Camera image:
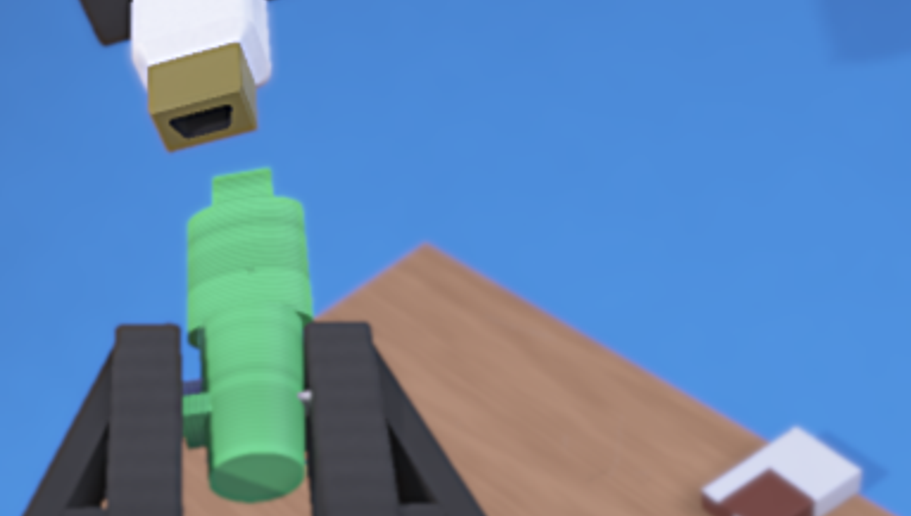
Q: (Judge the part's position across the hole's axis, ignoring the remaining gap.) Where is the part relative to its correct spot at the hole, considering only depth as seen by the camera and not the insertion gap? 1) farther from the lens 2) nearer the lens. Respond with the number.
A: 1
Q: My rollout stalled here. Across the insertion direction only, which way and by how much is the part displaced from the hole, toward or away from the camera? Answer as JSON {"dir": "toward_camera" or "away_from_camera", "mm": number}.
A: {"dir": "away_from_camera", "mm": 1}
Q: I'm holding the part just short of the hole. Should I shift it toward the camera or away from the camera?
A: I should shift it toward the camera.
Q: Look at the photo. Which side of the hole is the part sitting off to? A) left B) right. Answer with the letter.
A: B
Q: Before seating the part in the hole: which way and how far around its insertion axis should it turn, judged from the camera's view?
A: counterclockwise 7°
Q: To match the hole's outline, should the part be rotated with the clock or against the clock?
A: against
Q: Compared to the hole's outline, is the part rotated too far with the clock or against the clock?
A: with
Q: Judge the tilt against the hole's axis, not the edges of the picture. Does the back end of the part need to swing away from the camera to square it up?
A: Yes
